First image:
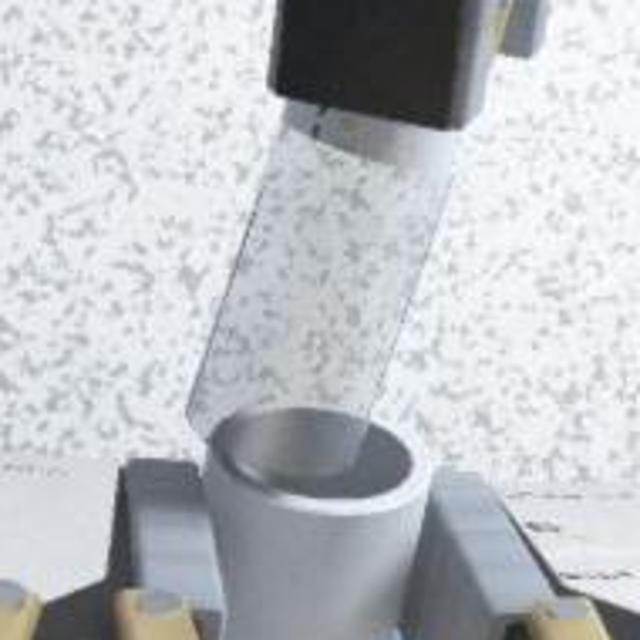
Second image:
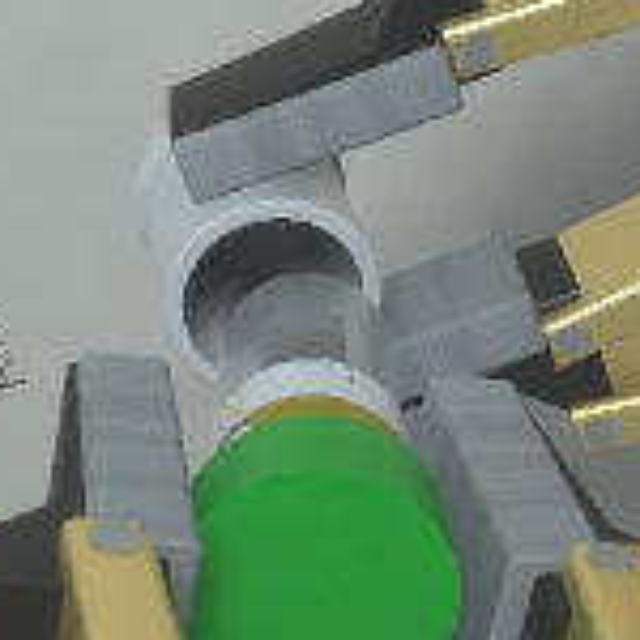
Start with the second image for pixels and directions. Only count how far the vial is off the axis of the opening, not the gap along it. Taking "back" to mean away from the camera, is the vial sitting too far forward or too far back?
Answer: too far back
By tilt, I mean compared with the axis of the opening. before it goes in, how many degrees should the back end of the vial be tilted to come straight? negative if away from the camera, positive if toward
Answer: -11°
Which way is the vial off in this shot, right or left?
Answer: It's off to the right.
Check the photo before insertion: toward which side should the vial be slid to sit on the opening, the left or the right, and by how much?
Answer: The left, 1.7 mm
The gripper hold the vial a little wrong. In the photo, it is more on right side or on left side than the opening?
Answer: Right side
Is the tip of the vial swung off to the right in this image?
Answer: Yes.
